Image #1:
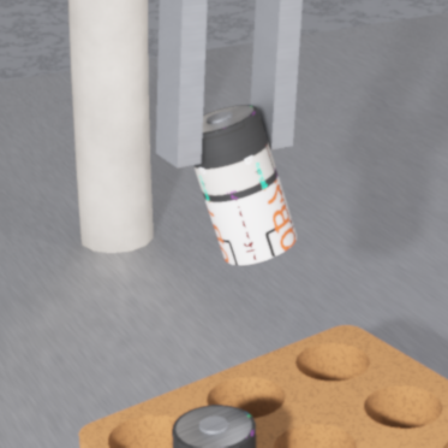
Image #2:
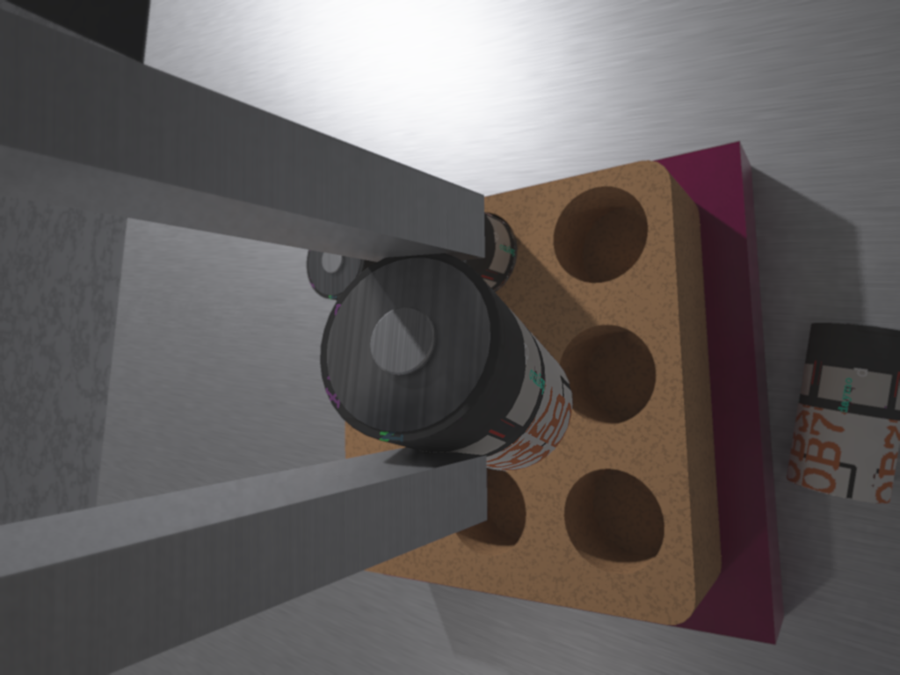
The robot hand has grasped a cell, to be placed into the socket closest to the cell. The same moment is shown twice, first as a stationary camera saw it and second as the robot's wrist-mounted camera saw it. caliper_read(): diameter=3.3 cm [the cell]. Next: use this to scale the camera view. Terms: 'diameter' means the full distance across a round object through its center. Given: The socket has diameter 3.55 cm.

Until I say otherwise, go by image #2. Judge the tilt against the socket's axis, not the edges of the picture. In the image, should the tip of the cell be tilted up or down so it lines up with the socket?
up
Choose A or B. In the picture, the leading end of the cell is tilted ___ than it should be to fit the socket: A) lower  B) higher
A
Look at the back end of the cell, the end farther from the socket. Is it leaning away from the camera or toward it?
Toward it
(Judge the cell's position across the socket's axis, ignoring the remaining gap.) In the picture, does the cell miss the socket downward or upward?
It misses downward in the picture.
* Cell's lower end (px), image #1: (260, 247)
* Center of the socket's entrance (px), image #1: (246, 397)
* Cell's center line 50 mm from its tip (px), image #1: (227, 142)
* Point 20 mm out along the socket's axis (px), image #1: (245, 359)
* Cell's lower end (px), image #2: (507, 404)
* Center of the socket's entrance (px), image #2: (605, 374)
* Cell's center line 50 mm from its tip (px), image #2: (430, 357)
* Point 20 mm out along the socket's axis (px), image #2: (584, 373)
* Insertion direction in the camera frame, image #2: [0.55, 0.07, 0.83]
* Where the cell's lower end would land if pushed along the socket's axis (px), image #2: (604, 400)
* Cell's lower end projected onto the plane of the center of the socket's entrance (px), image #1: (263, 391)
